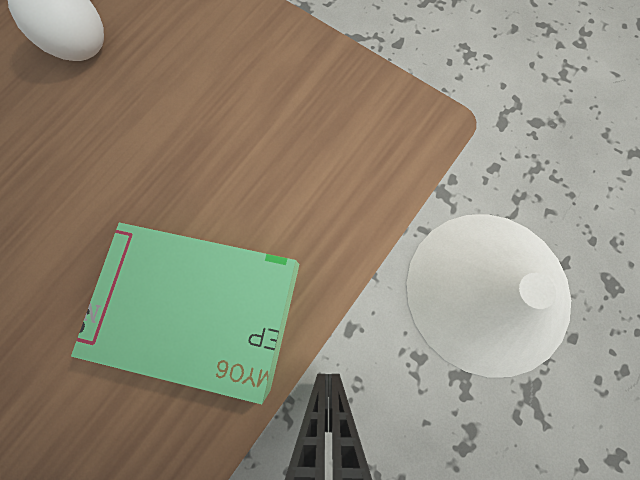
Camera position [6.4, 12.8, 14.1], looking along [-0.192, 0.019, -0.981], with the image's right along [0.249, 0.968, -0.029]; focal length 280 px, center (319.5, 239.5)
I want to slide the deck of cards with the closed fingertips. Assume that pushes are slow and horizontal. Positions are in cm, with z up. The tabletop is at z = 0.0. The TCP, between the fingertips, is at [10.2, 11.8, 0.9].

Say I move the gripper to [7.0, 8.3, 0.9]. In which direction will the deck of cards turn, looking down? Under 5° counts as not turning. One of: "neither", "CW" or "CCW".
neither

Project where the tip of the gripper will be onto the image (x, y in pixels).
[236, 332]
